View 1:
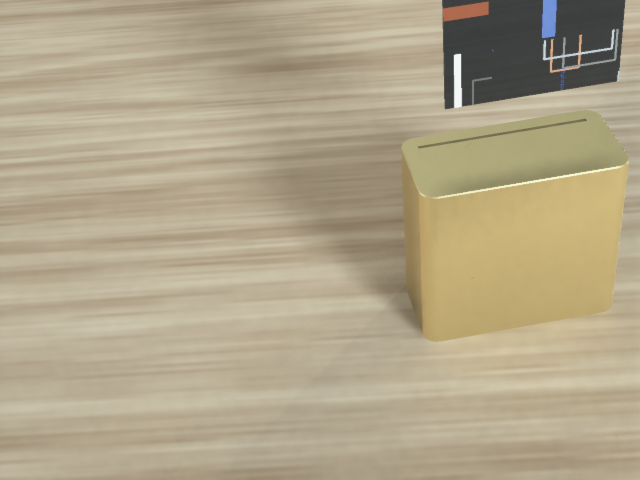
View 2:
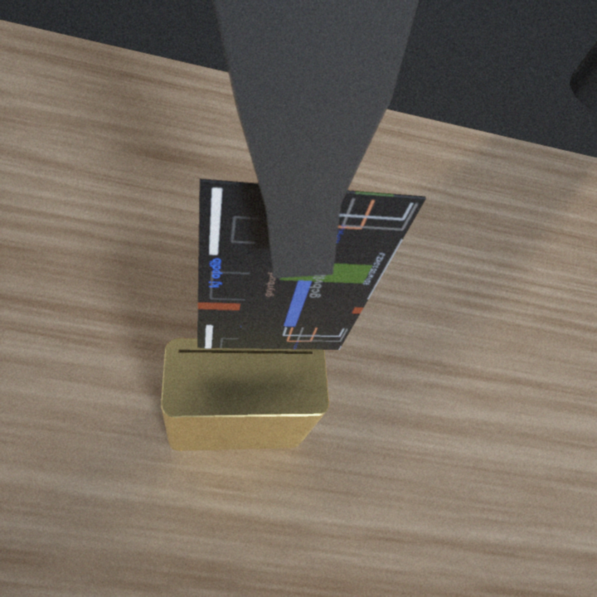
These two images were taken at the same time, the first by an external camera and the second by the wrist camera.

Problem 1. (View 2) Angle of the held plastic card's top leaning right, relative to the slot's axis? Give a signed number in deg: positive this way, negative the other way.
-1
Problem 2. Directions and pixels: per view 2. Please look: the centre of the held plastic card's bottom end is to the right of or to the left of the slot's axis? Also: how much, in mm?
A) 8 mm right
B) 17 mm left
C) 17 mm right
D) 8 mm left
A
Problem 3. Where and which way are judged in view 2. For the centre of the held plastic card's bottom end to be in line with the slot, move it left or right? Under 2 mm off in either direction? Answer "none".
Left
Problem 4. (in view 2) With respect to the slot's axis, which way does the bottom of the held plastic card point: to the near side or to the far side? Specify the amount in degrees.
Near side, 3°
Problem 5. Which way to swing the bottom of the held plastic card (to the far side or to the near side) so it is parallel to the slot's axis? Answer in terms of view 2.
Far side
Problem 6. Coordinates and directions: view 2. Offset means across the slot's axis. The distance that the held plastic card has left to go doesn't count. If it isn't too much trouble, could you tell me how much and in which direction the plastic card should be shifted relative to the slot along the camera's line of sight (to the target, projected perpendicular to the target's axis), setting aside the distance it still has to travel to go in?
3 mm away from the camera
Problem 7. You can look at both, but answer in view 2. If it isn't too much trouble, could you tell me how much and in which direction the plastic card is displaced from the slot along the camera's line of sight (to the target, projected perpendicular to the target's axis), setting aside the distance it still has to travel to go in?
3 mm toward the camera
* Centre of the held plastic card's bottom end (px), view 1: (531, 94)
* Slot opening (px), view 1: (502, 133)
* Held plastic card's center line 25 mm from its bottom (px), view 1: (534, 19)
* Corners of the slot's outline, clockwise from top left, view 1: (420, 145), (582, 119), (583, 121), (421, 148)
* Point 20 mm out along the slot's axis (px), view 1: (504, 78)
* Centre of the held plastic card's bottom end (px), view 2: (270, 348)
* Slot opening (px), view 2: (247, 351)
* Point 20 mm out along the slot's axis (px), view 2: (252, 331)
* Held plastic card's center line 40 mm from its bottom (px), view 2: (286, 292)
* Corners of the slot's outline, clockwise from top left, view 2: (181, 349), (310, 351), (310, 354), (181, 352)
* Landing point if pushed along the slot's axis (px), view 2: (265, 363)
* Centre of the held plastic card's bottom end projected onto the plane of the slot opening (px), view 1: (529, 138)
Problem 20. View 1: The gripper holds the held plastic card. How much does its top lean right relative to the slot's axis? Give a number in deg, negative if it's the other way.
-1
